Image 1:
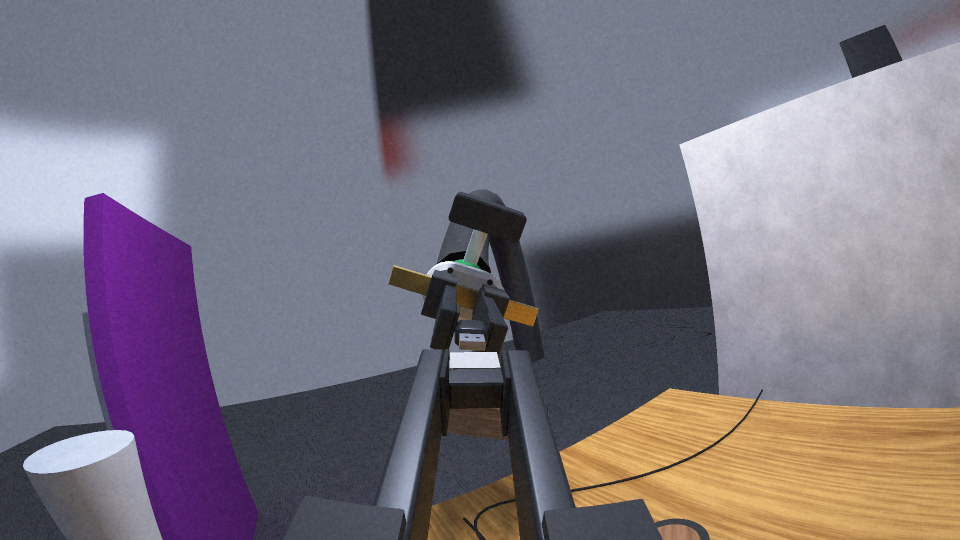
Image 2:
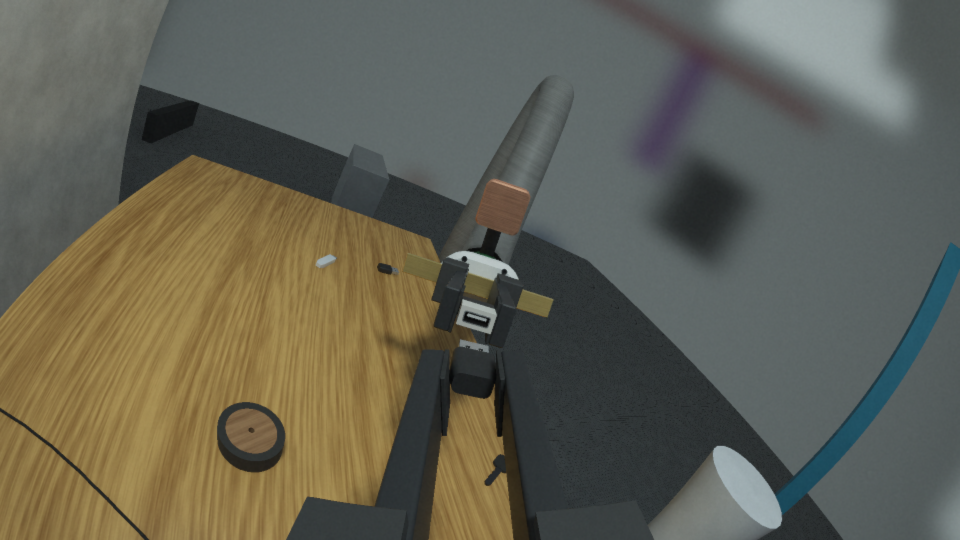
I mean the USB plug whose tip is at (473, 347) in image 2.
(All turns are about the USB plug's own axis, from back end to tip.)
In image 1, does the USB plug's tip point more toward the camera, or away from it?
toward

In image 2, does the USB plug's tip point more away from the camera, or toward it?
away

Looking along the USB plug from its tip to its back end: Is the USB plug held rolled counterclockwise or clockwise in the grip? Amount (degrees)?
counterclockwise, 14 deg

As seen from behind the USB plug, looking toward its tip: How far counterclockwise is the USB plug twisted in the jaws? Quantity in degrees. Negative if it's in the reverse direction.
-14

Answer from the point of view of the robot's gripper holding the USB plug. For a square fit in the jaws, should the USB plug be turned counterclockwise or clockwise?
counterclockwise

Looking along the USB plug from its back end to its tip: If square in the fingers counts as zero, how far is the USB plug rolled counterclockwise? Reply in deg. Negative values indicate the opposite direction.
-14
